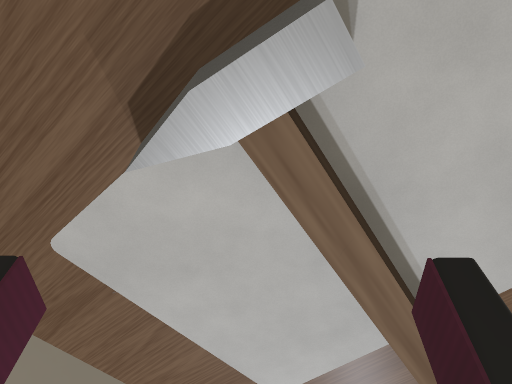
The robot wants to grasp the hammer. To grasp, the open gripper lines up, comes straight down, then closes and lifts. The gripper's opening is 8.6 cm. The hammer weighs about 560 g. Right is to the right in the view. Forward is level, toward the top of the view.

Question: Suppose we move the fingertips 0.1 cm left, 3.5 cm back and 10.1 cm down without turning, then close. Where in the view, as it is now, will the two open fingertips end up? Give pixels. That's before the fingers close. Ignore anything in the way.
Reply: (156, 178) and (335, 177)

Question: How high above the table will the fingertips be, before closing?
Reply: 1.1 cm

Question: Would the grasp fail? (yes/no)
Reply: yes

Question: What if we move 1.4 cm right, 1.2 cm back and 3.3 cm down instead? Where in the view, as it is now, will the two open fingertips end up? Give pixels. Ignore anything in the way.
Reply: (141, 230) and (422, 230)
